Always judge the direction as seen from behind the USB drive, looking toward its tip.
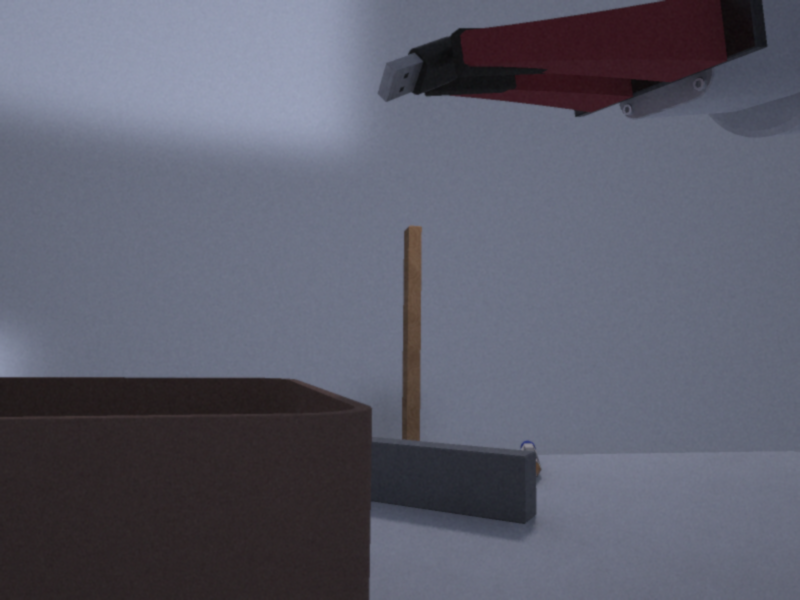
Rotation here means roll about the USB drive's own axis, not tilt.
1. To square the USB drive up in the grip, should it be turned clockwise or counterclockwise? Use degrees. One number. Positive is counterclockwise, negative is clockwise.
31
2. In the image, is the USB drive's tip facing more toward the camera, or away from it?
Toward
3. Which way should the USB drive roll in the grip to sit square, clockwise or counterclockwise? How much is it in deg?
Counterclockwise, 31°
